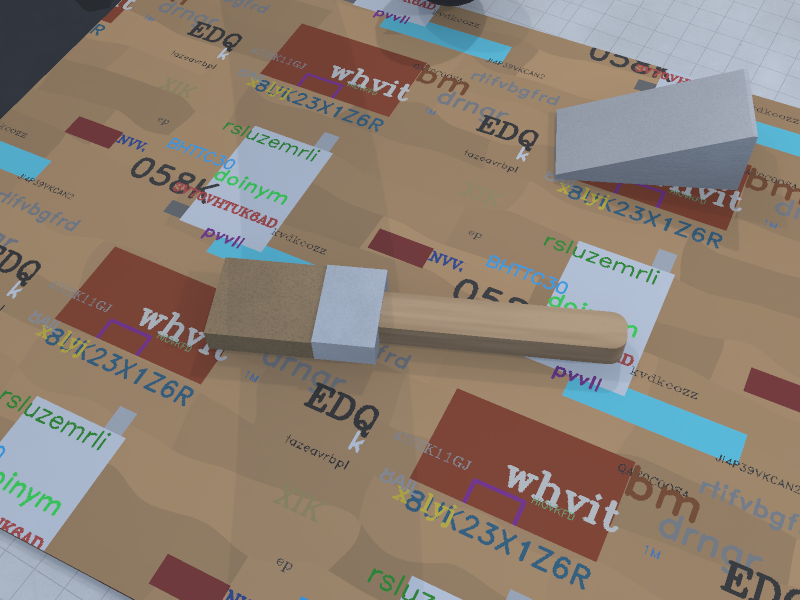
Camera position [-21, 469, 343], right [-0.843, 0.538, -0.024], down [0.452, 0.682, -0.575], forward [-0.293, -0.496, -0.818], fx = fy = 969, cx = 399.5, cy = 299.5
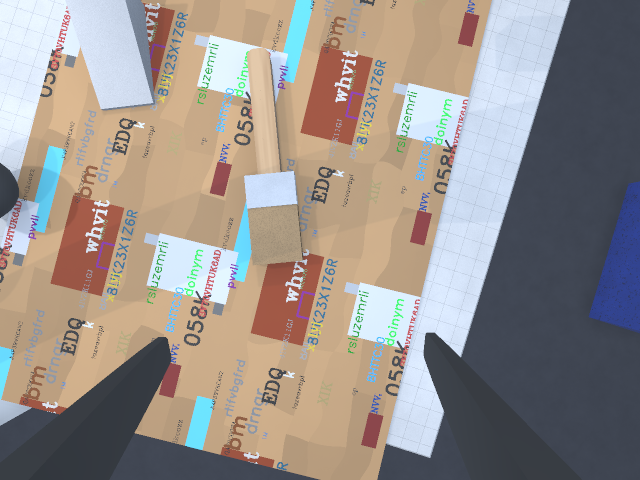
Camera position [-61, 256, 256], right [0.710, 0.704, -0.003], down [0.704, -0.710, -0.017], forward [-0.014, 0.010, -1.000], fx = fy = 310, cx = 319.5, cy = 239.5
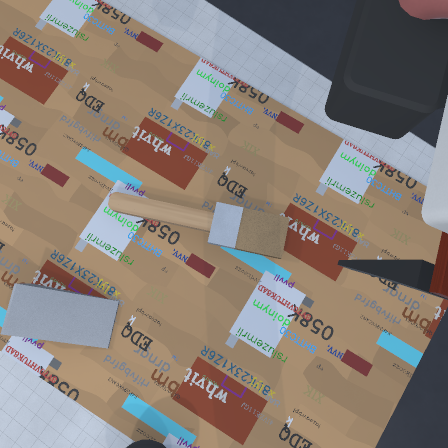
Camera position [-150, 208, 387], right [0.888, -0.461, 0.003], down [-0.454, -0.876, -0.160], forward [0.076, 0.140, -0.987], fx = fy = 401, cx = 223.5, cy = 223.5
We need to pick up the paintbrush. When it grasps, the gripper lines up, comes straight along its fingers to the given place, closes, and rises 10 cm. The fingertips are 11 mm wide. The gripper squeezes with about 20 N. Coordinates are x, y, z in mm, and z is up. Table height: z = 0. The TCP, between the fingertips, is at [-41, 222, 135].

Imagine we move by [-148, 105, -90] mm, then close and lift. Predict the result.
The fingers miss it, and close on air.
